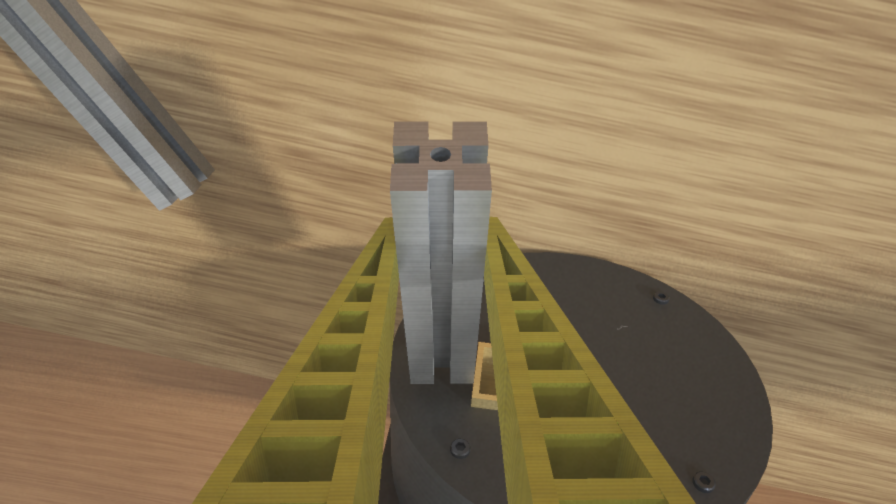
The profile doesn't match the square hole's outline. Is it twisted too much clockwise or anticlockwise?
anticlockwise
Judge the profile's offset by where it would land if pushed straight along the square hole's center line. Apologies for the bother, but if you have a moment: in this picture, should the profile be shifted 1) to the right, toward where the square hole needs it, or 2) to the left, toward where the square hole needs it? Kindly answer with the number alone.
1
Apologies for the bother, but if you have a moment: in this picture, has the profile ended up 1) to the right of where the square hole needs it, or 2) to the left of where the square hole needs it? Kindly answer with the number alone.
2
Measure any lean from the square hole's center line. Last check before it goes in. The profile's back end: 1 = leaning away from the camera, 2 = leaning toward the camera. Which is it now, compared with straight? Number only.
2
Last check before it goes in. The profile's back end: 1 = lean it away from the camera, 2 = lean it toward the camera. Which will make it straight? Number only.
1
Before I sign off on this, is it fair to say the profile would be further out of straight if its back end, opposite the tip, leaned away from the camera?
No
